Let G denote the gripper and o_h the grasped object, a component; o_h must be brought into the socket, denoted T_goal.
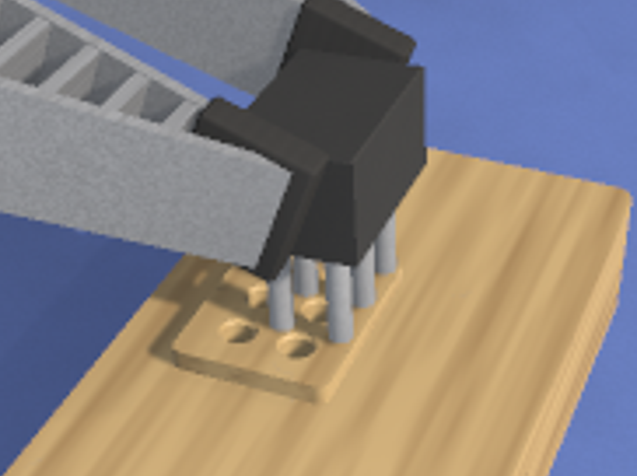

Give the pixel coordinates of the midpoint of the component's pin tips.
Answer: [335, 295]
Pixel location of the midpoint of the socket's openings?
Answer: [291, 303]
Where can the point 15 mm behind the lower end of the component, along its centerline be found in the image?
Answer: [329, 197]
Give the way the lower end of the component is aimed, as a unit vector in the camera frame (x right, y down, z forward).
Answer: [0.03, 0.82, 0.57]
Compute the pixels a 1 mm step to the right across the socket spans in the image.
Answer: 7.7
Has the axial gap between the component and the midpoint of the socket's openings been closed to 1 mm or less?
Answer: Yes
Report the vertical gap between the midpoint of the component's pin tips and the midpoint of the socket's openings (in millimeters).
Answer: 0
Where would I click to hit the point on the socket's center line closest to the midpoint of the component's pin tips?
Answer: [291, 300]
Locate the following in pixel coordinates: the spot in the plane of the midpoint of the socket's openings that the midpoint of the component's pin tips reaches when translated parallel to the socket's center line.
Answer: [335, 298]
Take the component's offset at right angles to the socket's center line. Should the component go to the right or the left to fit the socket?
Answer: It should go to the left.
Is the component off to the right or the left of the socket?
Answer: It's off to the right.
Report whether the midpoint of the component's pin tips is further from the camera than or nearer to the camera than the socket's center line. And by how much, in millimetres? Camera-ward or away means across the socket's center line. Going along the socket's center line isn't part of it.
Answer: 1 mm further
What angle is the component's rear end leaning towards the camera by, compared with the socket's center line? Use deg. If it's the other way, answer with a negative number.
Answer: -1.3
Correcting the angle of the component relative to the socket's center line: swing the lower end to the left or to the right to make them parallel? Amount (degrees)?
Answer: 2.9° left
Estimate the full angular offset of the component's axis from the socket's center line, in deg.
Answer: 3.2
